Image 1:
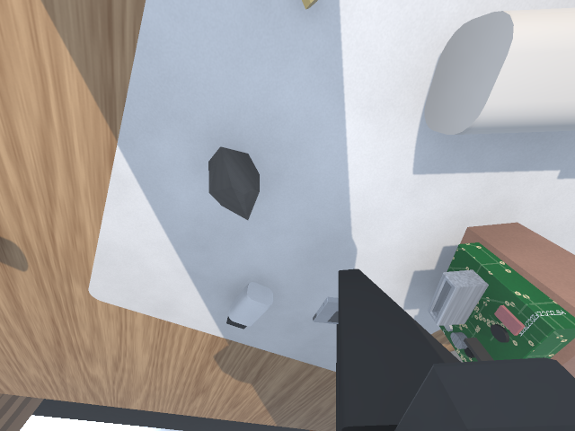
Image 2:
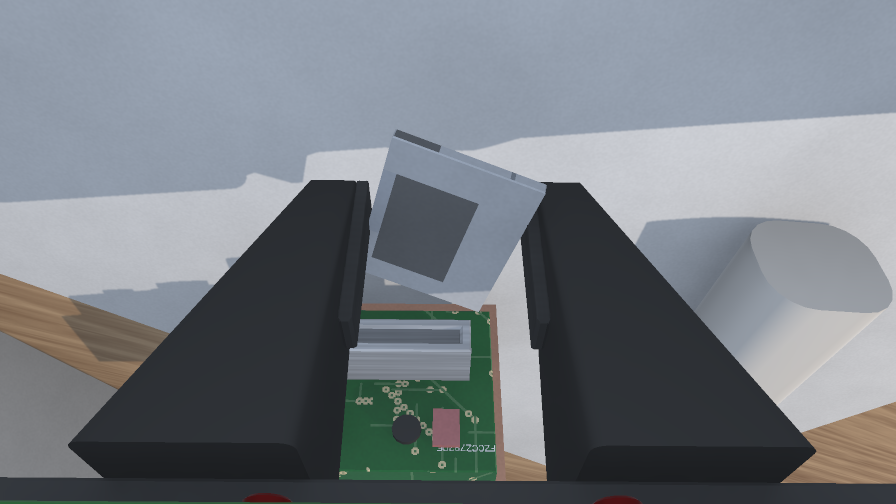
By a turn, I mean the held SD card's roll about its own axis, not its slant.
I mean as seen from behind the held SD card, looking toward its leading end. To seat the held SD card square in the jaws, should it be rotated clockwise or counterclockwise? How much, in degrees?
12.0° counterclockwise

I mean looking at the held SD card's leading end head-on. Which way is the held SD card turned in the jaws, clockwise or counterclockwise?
Counterclockwise

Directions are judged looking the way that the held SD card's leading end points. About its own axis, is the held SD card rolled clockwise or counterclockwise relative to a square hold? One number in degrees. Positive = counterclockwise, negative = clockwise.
-12.0

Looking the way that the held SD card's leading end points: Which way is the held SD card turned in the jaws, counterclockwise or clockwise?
Clockwise
